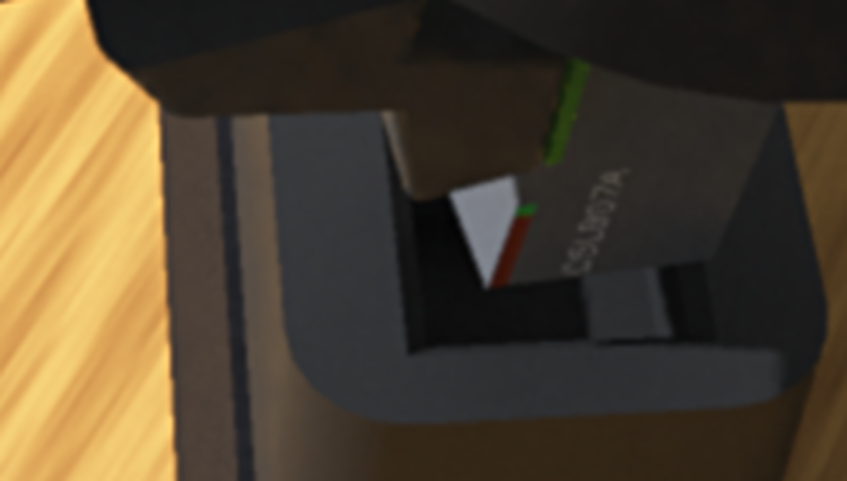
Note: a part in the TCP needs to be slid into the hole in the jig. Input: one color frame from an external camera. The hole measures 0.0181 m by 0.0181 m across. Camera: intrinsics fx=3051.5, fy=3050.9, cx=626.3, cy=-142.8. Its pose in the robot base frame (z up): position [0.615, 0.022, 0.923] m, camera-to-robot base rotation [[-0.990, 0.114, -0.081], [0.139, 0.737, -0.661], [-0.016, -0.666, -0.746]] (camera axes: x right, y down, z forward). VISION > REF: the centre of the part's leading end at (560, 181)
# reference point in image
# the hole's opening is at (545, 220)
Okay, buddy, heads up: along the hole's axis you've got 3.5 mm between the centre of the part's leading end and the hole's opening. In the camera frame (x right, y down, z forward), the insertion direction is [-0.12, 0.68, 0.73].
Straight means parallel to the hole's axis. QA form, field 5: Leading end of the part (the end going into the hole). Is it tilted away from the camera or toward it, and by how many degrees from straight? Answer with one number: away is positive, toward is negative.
-5.7°
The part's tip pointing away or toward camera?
toward
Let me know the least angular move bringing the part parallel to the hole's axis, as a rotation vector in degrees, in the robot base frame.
[-3, 8, 0]
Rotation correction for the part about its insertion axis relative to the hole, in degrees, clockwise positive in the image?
+11.3
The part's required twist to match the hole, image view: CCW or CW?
CW
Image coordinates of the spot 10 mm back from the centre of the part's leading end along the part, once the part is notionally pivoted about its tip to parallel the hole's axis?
(576, 91)
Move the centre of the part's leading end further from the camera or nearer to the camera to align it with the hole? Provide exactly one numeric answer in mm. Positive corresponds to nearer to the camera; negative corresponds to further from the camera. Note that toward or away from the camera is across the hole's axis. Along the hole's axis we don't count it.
1.0
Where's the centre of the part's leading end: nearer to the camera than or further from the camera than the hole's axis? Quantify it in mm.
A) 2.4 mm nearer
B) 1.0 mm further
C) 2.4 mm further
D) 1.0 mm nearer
B
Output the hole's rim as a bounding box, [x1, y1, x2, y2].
[404, 112, 692, 335]
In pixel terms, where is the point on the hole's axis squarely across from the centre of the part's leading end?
(550, 190)
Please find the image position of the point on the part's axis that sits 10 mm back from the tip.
(597, 84)
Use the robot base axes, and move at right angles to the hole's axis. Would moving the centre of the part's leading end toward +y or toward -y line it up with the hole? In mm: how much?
0.8 mm +y
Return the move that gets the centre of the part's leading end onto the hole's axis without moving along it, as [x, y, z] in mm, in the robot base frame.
[0.8, 0.8, 0.1]
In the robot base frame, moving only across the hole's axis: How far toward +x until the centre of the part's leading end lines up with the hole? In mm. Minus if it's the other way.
0.8
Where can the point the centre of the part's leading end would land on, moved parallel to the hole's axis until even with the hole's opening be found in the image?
(555, 210)
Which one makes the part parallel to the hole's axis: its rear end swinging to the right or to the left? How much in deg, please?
7.2 degrees left
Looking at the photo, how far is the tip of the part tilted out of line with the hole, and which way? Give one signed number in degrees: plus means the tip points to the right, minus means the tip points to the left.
-7.2°
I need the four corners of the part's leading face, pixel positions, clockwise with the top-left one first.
(413, 101), (629, 81), (710, 261), (486, 289)
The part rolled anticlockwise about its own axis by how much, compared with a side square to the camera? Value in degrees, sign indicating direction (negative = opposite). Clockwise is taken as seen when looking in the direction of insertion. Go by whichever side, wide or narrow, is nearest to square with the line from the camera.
34.8
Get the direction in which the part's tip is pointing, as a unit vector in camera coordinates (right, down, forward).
[-0.26, 0.71, 0.65]
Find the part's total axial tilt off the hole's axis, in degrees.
9.2
